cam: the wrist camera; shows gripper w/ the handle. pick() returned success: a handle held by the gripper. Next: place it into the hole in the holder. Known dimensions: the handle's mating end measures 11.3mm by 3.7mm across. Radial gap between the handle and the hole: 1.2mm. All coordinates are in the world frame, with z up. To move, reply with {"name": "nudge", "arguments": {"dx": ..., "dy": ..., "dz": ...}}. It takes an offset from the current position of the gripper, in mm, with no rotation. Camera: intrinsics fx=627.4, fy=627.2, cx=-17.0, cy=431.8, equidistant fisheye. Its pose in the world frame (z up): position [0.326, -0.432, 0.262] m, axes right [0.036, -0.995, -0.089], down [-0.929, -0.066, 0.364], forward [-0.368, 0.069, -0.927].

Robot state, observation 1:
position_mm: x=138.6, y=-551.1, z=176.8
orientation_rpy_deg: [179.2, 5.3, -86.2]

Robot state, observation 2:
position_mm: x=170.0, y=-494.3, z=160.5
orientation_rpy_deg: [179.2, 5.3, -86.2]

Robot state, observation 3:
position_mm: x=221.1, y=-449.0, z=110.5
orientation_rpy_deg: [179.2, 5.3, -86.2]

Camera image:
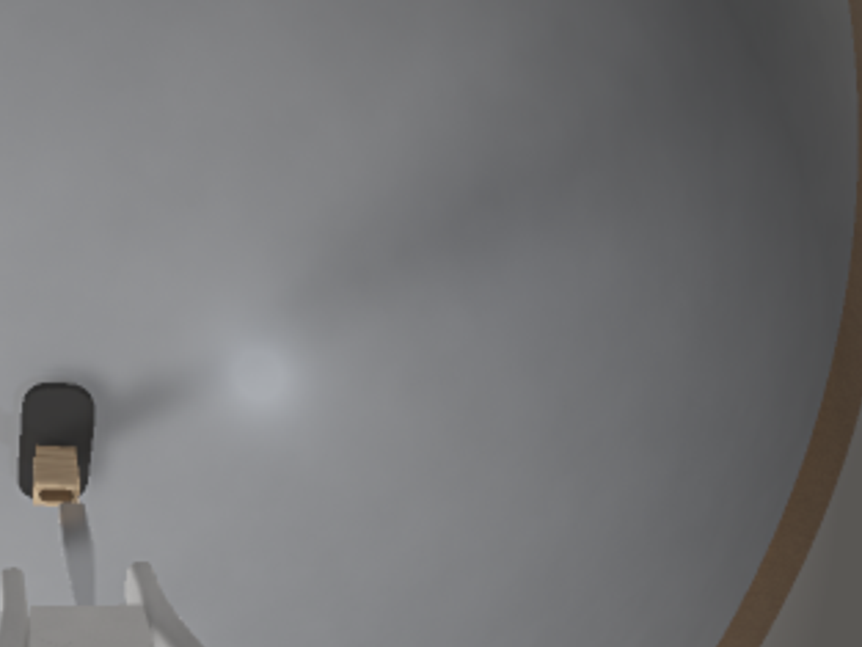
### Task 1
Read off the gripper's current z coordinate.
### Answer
110.5
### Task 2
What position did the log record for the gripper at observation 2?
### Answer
x=170.0, y=-494.3, z=160.5
